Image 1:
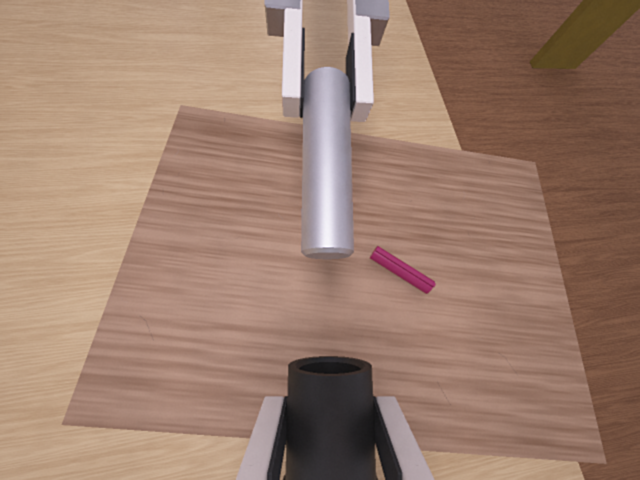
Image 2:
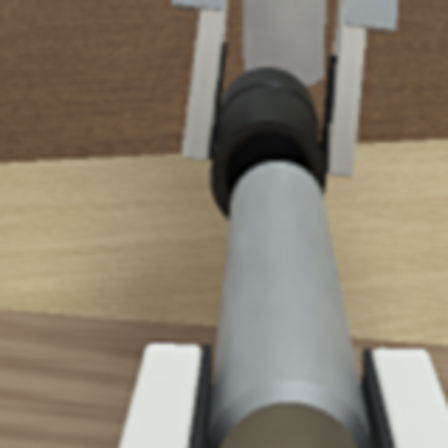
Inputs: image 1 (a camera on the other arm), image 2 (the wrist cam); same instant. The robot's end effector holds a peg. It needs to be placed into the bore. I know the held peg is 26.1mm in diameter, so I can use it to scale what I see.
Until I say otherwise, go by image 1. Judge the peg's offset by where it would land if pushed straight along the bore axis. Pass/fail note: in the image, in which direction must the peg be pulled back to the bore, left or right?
Right

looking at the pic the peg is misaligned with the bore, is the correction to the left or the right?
to the right

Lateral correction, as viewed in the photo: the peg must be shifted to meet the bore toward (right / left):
Right

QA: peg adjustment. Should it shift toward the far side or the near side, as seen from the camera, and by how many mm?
Far side, 12.1 mm

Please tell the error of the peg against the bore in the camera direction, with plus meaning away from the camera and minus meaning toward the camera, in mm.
-12.1 mm

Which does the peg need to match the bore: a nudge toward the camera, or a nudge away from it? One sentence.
It needs a nudge away from the camera.
